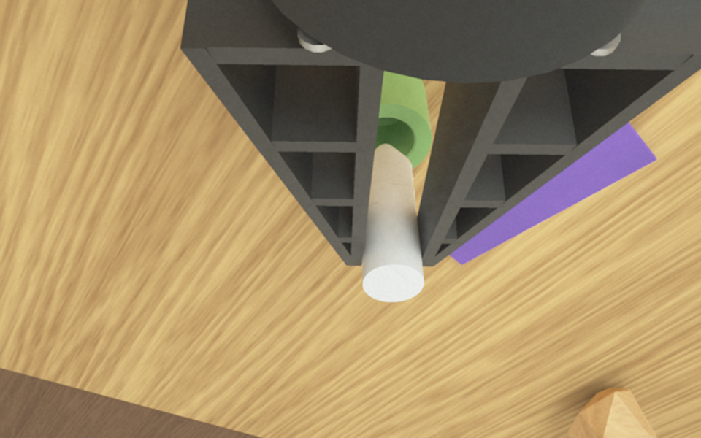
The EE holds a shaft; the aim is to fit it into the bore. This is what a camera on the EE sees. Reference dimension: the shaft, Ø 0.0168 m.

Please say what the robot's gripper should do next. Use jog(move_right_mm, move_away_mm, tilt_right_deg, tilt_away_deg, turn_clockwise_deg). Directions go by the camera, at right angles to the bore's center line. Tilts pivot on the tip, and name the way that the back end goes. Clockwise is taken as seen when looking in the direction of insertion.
jog(0.1, -0.9, 0, 0, 0)
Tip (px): (385, 150)
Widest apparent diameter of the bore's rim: 59 px
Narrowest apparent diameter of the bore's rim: 46 px
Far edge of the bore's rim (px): (386, 164)
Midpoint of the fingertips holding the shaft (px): (389, 242)
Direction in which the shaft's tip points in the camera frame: [0.00, -0.73, 0.69]
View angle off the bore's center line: 39°
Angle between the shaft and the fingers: 71°
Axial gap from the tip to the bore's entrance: 3 mm
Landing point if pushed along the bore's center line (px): (384, 144)
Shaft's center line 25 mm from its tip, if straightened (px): (388, 202)
